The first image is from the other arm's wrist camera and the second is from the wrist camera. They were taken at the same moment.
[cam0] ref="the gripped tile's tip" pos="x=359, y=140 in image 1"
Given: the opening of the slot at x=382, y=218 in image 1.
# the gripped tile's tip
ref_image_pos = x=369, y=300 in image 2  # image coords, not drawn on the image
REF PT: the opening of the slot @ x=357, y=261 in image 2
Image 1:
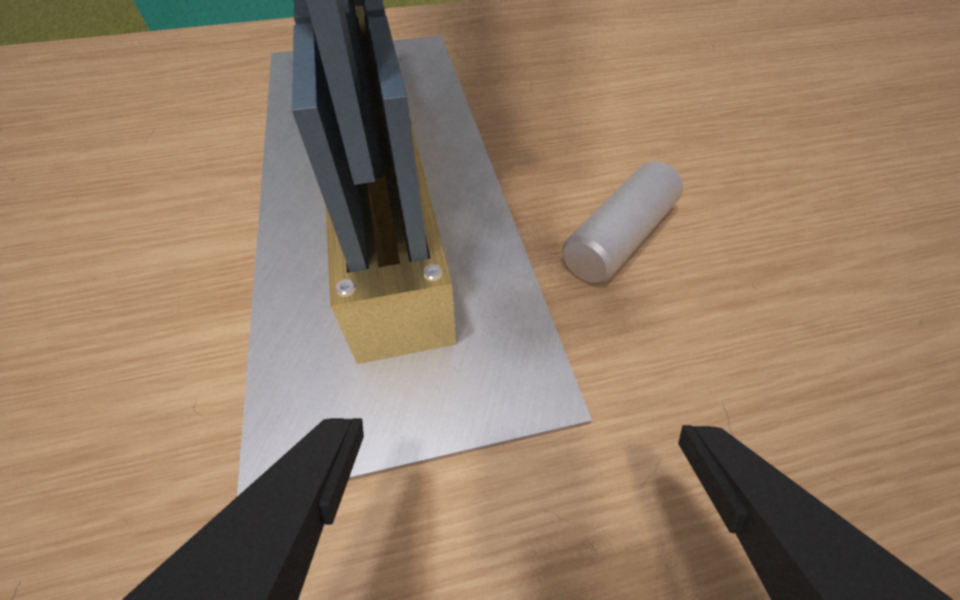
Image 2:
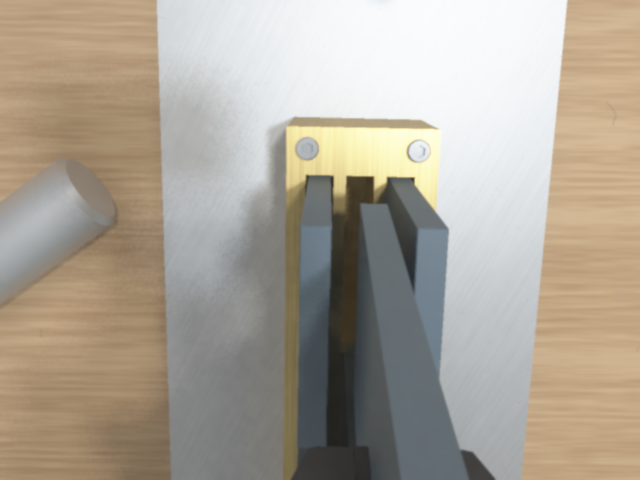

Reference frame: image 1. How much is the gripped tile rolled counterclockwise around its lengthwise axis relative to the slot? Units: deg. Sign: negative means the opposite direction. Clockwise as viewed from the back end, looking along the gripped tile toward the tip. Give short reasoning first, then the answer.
Across its tip, its midline runs from x=350, y=141 to x=369, y=139
Matched to the slot, that would run from x=350, y=141 to x=369, y=139
So it's rolled about 0°
Answer: 0
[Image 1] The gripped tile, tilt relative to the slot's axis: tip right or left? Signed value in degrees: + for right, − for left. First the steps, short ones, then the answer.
Tip at x=359, y=140
30 mm back along its center line: x=336, y=37
If it were straight, that would be at x=335, y=40
The difference has a component of 1.2 px right
At about 3.93 px/mm, that's 1.2 / 3.93 = 0.3 mm
Its back end leans asin(0.3 / 30) = 1° that way, so its tip points left
Answer: -1
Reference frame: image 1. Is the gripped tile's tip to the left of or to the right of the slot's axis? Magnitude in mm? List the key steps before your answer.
Tip at x=359, y=140, slot at x=382, y=218
Gap along the axis ≈ 34.3 mm
Pushed straight in, it lands at x=378, y=219
Its miss has a component of 3.7 px left
Scale that way ≈ 2.71 px/mm
Offset = 3.7 / 2.71 = 1.4 mm
Answer: 1.4 mm left
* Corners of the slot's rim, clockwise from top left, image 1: x=366, y=180, x=385, y=177, x=400, y=263, x=378, y=267
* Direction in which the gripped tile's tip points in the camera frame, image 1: [0.00, 0.64, 0.77]
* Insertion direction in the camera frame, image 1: [-0.01, 0.59, 0.81]
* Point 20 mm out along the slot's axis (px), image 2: x=360, y=282
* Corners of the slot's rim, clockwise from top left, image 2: x=346, y=175, x=374, y=176, x=368, y=342, x=341, y=341
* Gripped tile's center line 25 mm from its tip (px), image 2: x=375, y=349
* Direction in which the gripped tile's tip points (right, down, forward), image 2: [0.02, -0.29, 0.96]
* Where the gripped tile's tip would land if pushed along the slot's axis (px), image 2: x=362, y=261
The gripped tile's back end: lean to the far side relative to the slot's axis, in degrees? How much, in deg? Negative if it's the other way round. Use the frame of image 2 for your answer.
3
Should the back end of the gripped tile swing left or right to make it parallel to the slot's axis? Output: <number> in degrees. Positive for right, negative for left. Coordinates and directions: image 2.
1
